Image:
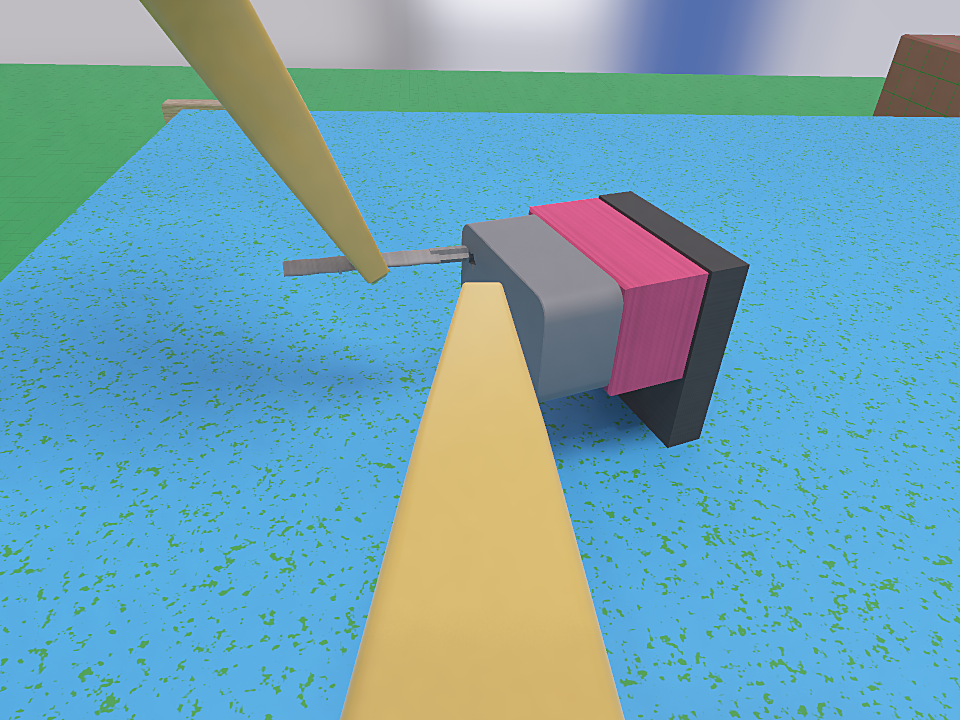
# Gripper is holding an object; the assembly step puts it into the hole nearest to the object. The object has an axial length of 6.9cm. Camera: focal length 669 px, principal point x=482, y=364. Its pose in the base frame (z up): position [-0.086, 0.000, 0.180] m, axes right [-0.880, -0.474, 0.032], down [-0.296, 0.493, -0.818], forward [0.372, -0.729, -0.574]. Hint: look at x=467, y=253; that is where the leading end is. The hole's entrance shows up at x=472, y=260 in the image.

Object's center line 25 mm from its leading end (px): x=403, y=258
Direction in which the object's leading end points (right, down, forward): [0.96, -0.13, 0.25]
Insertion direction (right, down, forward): [0.92, -0.20, 0.34]
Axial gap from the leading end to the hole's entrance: 0.0004 m
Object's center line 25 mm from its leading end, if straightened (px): x=405, y=262
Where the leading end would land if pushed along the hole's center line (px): x=468, y=252

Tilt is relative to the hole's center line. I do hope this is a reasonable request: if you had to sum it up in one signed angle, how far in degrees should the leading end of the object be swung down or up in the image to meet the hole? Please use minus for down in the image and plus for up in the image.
+4°

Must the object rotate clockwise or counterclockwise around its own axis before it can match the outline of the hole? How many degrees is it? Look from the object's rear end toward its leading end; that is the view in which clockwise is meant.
Can't tell exactly from this view: probably between 7 degrees clockwise and 22 degrees counterclockwise. I'd look again from closer, or from another side.

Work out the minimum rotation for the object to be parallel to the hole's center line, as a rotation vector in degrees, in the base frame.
[0, 0, 7]

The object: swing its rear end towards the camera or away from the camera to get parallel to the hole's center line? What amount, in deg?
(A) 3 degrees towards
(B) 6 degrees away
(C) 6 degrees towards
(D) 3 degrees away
C

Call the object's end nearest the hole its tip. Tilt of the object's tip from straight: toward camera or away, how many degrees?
Toward, 6°

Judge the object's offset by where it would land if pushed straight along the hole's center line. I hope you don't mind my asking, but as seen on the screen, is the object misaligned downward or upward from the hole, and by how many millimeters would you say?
Upward, 3.0 mm
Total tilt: 7 degrees
